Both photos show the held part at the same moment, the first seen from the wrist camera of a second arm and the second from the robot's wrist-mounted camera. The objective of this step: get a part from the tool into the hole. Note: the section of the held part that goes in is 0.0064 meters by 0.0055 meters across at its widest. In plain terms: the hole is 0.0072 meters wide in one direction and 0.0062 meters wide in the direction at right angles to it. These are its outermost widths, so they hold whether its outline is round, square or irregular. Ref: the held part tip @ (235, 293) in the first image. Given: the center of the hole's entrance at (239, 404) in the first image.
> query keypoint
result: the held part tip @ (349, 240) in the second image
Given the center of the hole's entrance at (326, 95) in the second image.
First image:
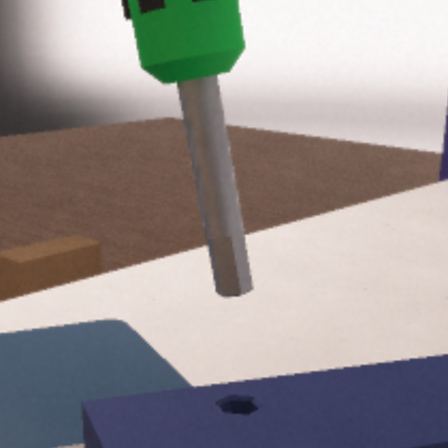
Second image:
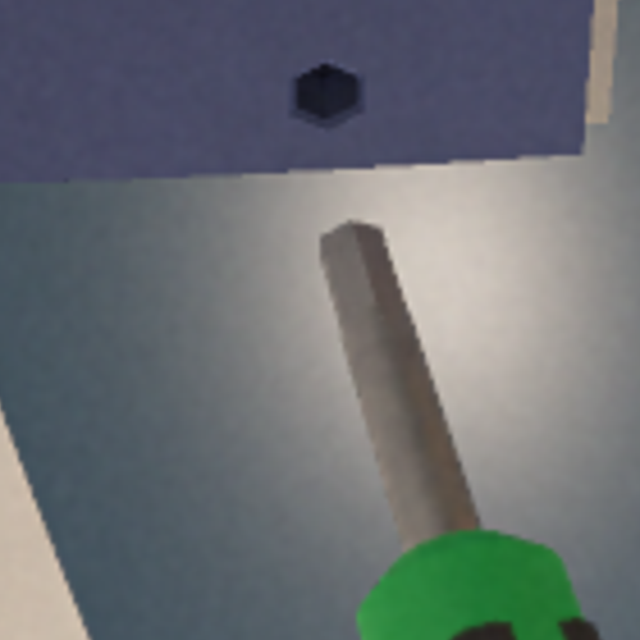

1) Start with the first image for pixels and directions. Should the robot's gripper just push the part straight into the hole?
Not yet. Swing the part's back end 11° to the right and 4° nearer to the camera, pivoting on its leading end. Move the part 1 mm to the right. Then guide it straight in.
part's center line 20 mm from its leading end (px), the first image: (213, 171)
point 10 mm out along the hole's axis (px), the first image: (240, 351)
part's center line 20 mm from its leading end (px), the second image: (405, 420)
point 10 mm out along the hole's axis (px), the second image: (332, 160)
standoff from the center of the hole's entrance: 20 mm
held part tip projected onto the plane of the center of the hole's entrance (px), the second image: (335, 102)
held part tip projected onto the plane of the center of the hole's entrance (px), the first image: (232, 403)
